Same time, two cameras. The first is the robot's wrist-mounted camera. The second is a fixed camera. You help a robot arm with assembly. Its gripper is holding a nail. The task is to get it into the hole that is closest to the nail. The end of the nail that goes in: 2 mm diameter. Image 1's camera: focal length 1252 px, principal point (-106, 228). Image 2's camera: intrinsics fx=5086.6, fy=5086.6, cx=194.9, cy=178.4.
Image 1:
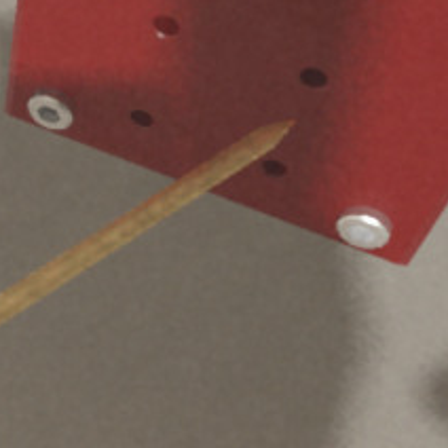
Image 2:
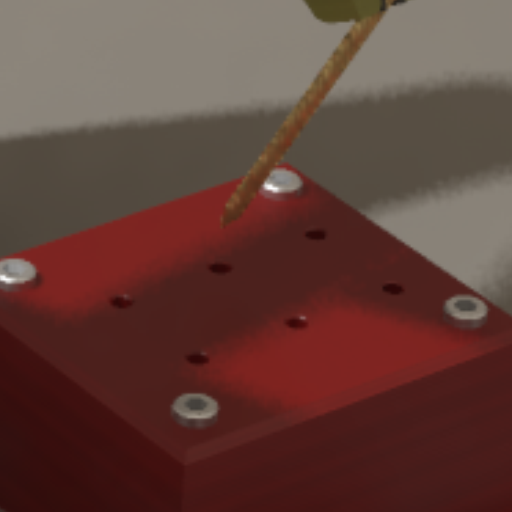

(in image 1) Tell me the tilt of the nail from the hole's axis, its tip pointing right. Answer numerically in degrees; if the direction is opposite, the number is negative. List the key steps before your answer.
Tip at (293, 120)
20 mm back along its center line: (104, 242)
If it were straight, that would be at (215, 310)
The difference has a component of 129.8 px left
At about 13.28 px/mm, that's 129.8 / 13.28 = 9.8 mm
Its tail end leans asin(9.8 / 20) = 29° that way, so its tip points right
Answer: 29

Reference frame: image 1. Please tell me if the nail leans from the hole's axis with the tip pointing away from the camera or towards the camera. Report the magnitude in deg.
3 degrees towards
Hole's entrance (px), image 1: (313, 79)
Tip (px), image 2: (221, 226)
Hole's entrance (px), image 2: (219, 267)
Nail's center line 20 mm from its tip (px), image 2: (297, 120)
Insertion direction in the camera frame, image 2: [-0.06, 0.87, 0.50]
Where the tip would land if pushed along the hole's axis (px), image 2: (218, 268)
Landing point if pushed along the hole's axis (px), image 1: (311, 76)

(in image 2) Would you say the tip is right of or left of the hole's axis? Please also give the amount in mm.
0.1 mm left
